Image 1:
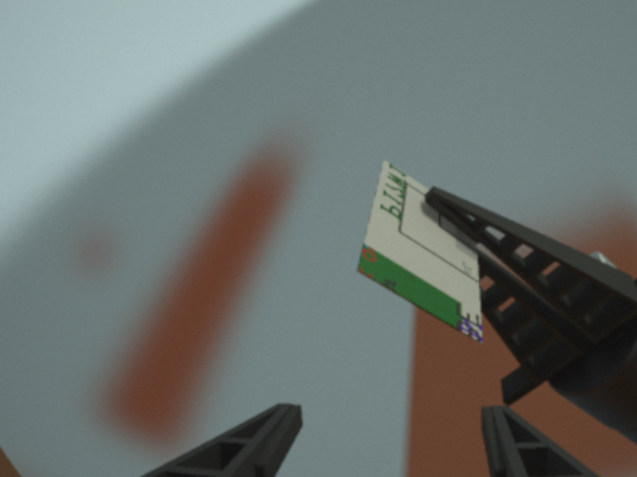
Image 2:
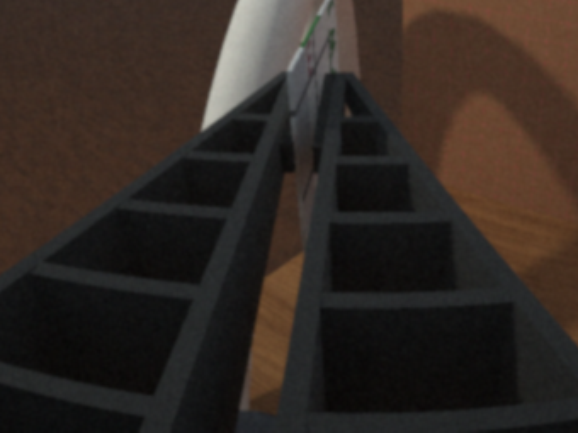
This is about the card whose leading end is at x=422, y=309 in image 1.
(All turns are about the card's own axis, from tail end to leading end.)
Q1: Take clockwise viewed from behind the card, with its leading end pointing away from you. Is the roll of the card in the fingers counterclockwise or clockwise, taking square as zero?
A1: clockwise
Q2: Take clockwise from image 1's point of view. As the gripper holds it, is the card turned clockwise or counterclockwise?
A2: counterclockwise
